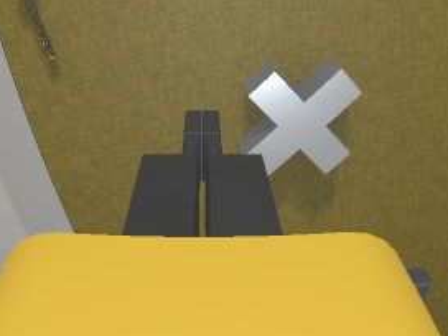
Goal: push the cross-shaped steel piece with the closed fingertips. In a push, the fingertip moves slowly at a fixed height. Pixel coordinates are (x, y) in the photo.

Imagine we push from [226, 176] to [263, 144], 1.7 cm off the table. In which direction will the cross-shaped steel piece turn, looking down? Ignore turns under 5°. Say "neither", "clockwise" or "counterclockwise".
neither
